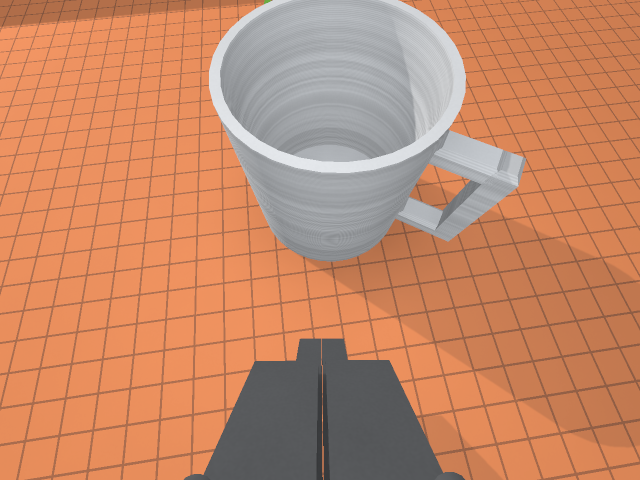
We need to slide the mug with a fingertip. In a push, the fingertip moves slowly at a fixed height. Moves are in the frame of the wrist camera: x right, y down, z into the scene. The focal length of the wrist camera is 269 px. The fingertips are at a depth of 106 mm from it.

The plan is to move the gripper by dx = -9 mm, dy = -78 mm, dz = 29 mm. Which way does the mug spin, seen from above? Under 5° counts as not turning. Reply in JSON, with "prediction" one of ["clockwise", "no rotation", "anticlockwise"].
{"prediction": "clockwise"}

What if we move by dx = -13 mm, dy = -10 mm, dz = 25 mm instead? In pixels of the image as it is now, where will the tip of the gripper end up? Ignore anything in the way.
(295, 309)

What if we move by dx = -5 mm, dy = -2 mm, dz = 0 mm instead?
(308, 347)

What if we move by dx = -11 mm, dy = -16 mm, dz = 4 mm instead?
(294, 308)
